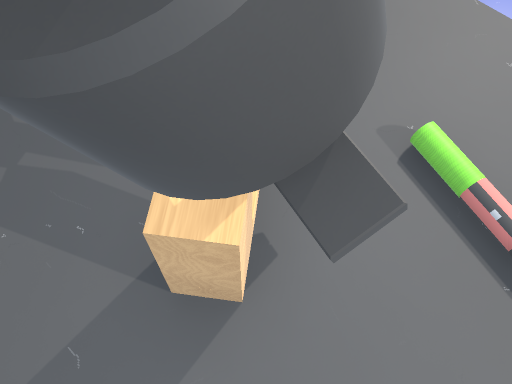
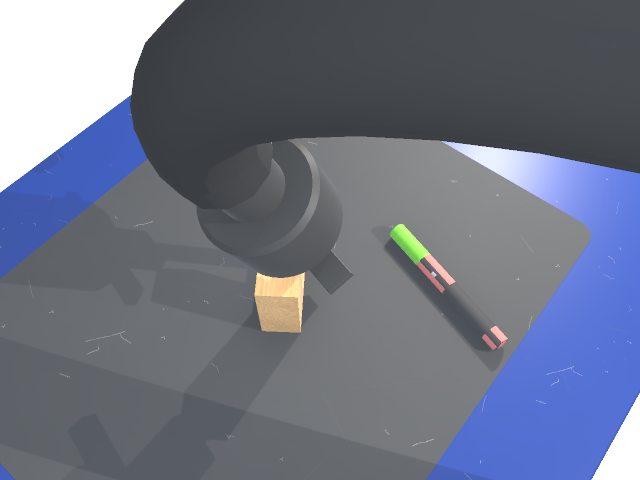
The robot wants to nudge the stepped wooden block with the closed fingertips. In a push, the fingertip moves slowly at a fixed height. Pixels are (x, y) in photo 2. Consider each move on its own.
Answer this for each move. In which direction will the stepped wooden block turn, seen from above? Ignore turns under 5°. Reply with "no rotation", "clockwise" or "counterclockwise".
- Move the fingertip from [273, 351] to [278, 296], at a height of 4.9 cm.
no rotation
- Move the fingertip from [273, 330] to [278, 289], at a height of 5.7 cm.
no rotation
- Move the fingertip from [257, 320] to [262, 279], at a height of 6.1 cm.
clockwise
